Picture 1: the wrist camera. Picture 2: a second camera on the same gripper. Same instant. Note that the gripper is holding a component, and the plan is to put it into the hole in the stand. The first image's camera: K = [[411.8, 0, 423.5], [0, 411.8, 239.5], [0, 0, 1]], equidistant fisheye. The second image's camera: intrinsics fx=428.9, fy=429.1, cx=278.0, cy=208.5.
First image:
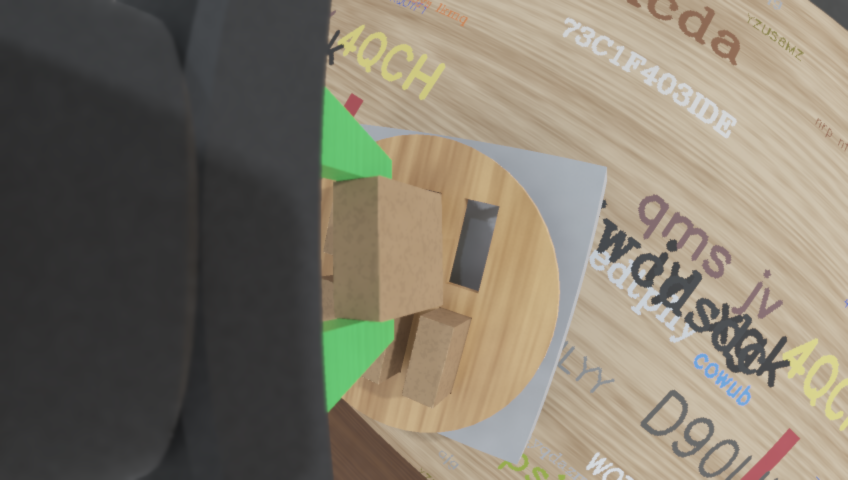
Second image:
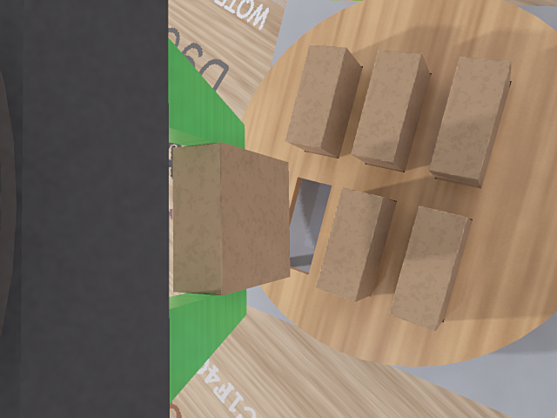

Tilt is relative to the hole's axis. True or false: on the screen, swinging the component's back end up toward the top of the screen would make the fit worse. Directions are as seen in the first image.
True
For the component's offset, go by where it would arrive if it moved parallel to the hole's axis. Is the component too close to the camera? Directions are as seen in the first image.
No.
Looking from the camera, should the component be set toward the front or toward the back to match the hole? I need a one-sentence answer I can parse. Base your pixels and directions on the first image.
It should be set toward the front.
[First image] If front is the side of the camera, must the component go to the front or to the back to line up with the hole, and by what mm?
To the front, 5 mm.
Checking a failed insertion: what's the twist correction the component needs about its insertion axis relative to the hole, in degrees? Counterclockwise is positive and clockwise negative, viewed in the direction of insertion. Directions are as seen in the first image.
-16°
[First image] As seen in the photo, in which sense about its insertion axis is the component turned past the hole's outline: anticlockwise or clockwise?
anticlockwise
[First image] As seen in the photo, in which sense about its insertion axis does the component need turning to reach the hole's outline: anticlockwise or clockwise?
clockwise
